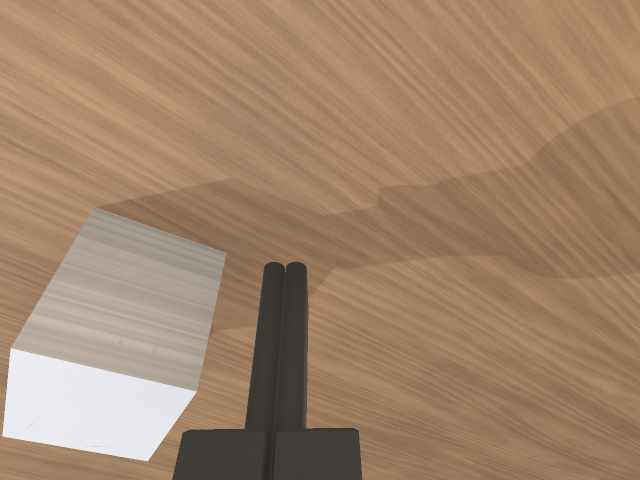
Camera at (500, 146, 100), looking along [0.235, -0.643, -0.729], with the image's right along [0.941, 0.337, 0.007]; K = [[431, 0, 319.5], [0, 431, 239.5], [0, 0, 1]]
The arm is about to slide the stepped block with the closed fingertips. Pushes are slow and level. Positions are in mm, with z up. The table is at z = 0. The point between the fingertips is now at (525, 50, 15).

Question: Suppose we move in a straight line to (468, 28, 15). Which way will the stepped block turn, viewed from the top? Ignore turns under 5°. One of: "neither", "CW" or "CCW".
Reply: CCW

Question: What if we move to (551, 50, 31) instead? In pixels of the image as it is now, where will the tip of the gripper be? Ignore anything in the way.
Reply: (373, 349)
